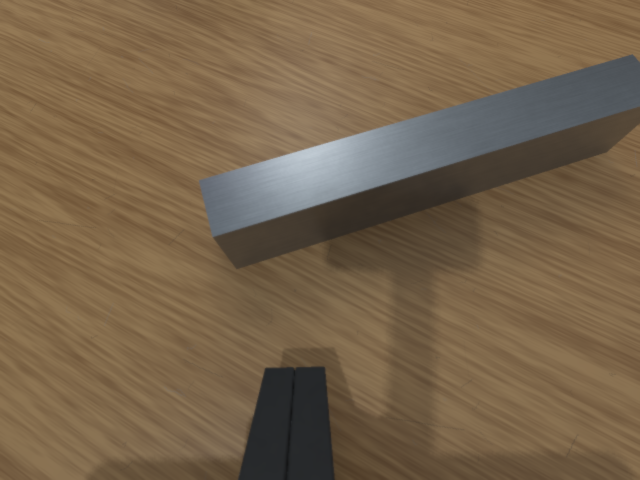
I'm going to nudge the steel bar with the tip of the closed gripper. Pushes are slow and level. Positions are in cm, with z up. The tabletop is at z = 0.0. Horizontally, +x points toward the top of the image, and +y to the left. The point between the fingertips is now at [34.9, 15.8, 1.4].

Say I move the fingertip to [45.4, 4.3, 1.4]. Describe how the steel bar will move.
It slides, and turns counterclockwise by about 10° (seen from above).

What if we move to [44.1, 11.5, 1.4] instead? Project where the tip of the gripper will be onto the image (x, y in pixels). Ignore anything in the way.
[414, 128]

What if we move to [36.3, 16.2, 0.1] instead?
[289, 340]
